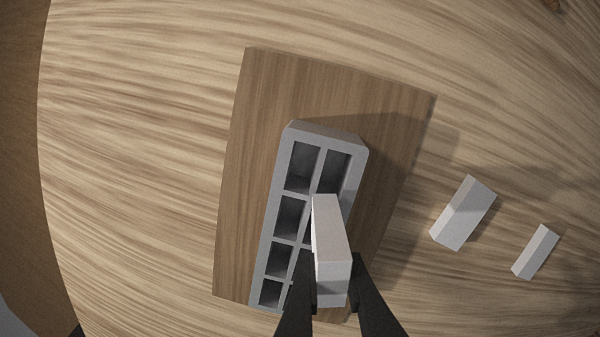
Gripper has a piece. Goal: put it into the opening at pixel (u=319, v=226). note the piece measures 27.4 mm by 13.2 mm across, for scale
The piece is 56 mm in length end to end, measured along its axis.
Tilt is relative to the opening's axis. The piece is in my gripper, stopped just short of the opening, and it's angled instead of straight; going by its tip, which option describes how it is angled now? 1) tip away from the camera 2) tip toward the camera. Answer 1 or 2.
2

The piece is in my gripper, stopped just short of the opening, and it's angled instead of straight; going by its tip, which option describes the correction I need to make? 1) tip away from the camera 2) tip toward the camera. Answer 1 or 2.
1

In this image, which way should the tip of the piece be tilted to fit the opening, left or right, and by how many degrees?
Right, 4 degrees

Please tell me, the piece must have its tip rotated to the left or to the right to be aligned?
To the right.

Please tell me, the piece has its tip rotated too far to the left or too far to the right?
Too far to the left.

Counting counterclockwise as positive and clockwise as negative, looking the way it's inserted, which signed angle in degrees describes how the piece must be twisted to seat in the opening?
-13°

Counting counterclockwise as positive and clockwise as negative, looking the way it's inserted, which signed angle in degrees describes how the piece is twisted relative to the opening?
13°

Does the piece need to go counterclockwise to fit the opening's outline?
No

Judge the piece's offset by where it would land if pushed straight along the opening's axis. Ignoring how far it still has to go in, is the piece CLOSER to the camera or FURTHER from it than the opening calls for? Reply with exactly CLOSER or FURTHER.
CLOSER

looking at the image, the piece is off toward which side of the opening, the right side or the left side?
the right side

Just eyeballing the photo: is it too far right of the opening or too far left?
It's too far right.
